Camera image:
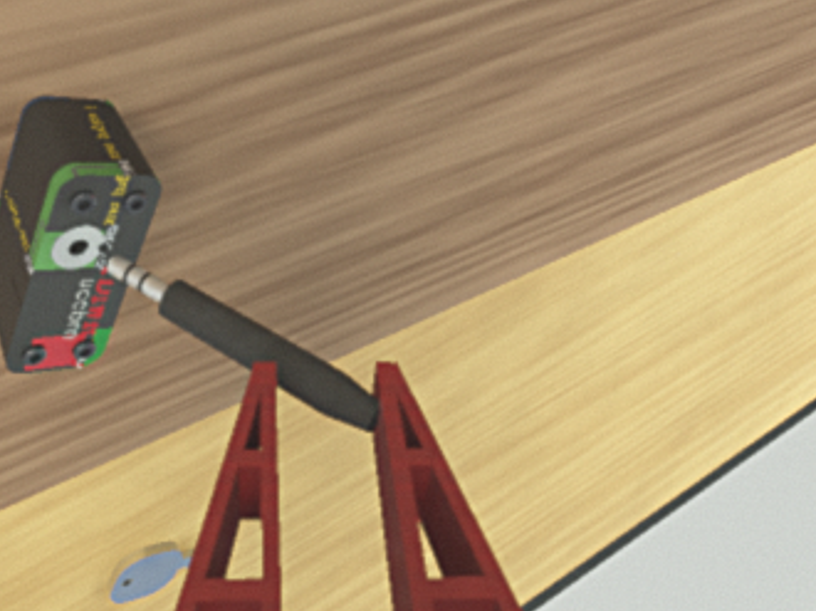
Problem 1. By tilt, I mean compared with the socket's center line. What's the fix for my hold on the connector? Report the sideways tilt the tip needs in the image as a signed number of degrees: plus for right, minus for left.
27.0°

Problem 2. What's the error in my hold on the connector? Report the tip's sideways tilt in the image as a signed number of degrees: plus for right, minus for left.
-27.0°

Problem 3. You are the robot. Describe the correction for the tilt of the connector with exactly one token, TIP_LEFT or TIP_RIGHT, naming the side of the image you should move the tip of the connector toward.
TIP_RIGHT

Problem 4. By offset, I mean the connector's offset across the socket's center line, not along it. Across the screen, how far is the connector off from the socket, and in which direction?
4.3 mm to the right

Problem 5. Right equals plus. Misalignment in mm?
4.3 mm

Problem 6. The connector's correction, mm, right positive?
-4.3 mm
